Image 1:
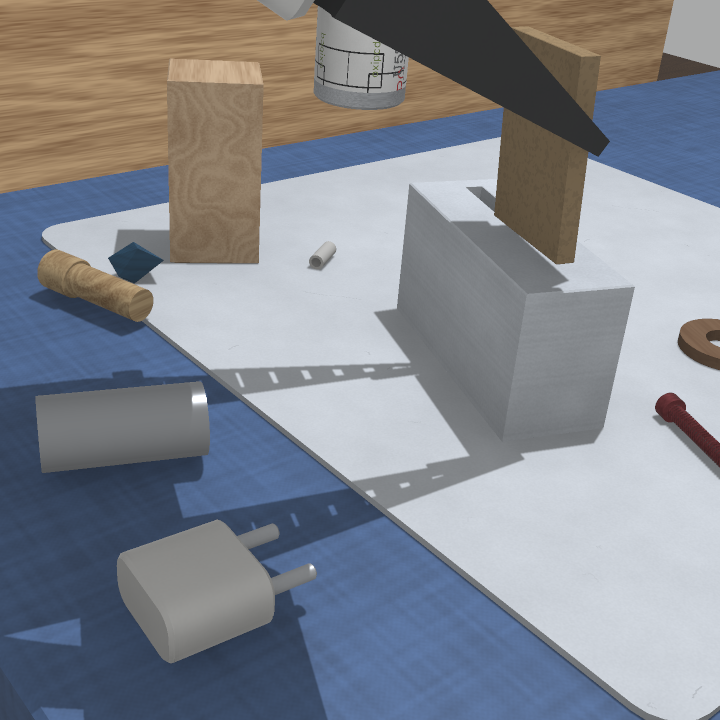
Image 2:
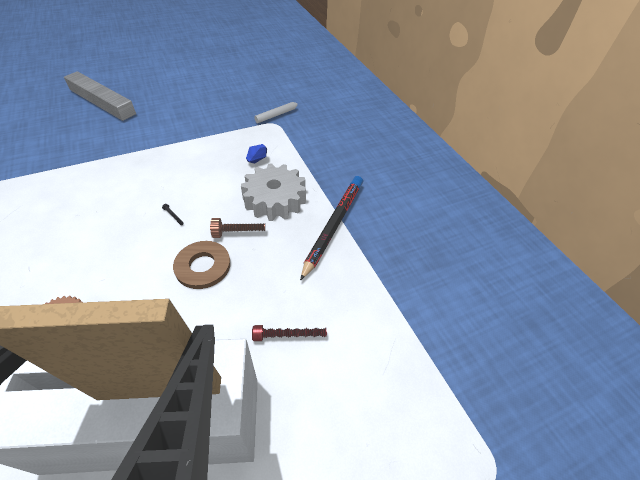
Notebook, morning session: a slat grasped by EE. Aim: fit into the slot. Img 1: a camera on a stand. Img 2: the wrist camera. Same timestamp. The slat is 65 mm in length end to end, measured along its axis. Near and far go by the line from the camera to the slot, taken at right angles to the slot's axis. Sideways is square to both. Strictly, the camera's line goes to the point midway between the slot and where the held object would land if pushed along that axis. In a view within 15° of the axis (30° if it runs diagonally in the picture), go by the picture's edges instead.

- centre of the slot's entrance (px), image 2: (70, 379)
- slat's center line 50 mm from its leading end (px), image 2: (101, 337)
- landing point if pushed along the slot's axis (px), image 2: (163, 392)
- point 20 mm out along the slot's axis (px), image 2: (44, 360)
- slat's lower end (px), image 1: (531, 238)
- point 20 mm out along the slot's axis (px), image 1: (507, 156)
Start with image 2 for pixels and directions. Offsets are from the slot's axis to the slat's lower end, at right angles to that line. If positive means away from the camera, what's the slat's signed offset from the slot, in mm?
-34.8 mm
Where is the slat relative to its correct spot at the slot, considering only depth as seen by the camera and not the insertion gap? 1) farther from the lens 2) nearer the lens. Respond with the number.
2
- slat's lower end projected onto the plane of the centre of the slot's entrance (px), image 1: (529, 250)
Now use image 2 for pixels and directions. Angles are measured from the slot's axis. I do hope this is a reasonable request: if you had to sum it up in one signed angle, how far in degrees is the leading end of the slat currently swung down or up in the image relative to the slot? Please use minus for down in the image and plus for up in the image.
+3°
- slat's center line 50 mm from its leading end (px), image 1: (547, 89)
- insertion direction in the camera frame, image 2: [-0.03, 0.64, 0.77]
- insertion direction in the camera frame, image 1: [-0.07, 0.87, 0.49]
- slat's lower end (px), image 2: (160, 388)
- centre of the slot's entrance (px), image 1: (499, 208)
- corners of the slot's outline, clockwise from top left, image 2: (13, 373), (132, 368), (128, 385), (4, 391)
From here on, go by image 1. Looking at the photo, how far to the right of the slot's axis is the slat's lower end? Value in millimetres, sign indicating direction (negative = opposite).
12.7
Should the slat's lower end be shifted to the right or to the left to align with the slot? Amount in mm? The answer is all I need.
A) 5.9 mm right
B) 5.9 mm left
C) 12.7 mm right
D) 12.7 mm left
D
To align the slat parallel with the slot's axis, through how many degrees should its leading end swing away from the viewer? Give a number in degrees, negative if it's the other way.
1
